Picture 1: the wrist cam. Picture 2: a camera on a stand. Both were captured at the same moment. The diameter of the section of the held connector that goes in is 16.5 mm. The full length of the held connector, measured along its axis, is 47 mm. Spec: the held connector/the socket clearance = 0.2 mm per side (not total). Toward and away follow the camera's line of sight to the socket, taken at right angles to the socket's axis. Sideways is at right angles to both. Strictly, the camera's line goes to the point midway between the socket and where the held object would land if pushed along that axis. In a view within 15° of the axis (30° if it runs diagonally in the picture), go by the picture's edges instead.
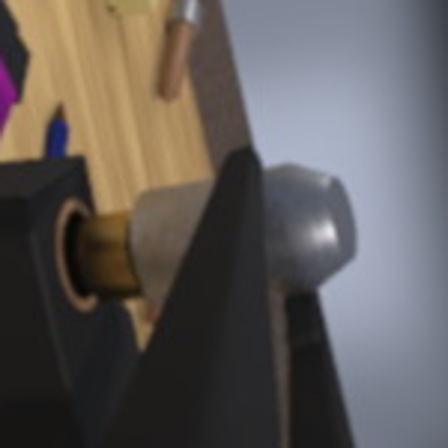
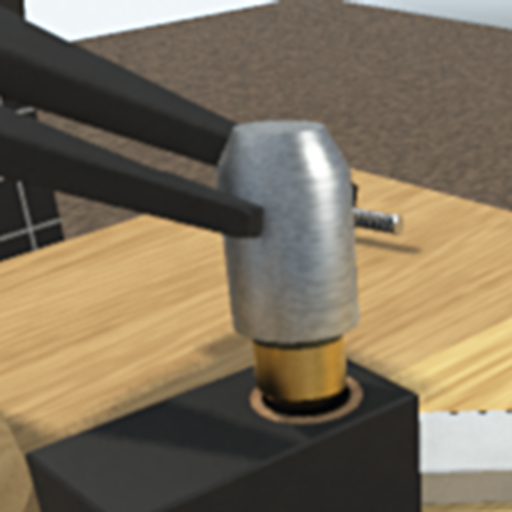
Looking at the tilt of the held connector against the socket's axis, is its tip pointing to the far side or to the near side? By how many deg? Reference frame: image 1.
7° to the far side
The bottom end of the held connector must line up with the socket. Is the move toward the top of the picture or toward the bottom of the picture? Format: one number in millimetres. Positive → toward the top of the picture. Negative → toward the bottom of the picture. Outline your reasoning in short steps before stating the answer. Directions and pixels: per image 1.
Tip at (88, 260), socket at (80, 254)
Gap along the axis ≈ 0.9 mm
Pushed straight in, it lands at (83, 261)
Its miss has a component of 6.4 px toward the bottom of the picture
Scale that way ≈ 5.43 px/mm
Offset = 6.4 / 5.43 = 1.2 mm
=> 1.2
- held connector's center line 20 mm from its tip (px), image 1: (192, 246)
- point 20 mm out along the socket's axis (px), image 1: (189, 245)
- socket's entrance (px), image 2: (306, 395)
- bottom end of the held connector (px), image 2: (303, 396)
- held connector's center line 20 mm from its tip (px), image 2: (293, 288)
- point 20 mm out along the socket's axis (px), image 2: (297, 294)
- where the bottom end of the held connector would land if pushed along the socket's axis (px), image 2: (303, 400)
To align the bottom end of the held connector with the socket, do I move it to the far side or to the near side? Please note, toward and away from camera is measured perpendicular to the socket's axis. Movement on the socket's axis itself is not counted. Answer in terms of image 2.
far side
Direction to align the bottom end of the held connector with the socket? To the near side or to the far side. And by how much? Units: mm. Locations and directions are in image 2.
1.8 mm to the far side
